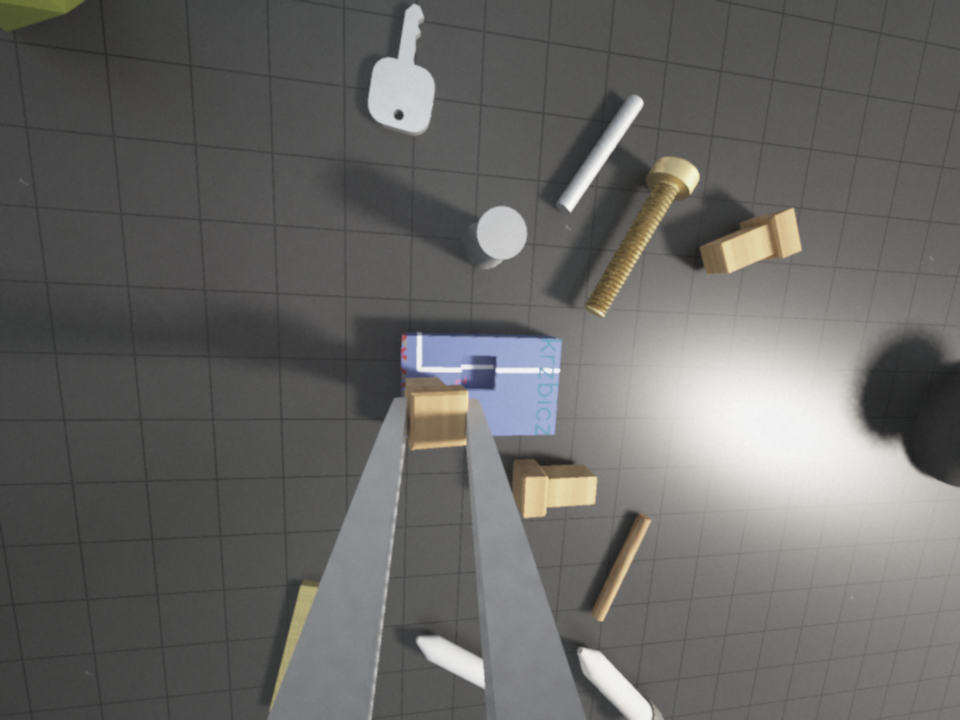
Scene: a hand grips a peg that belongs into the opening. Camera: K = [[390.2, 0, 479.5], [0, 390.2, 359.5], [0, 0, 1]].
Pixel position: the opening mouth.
(479, 373)
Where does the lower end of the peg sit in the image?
(421, 393)
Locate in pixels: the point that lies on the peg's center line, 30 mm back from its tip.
(437, 416)
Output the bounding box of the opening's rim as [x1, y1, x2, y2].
[460, 355, 497, 390]
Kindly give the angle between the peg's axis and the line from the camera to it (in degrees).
18°
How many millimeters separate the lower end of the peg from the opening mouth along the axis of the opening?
Hard to tell from nearly end-on: about 0 to 7 mm. A look from the side would help.
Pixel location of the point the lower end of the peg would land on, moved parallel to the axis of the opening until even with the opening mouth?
(421, 392)
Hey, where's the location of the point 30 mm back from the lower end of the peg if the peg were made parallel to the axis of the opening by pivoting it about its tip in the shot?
(423, 416)
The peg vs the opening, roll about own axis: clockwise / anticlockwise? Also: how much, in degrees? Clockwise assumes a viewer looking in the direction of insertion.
0°
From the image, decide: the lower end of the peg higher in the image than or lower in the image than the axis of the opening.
lower
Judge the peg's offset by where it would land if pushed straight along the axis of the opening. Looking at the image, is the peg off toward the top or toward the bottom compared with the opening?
It's off toward the bottom of the image.
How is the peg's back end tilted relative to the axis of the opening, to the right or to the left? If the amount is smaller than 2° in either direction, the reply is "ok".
right
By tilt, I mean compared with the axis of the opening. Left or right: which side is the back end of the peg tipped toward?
Right
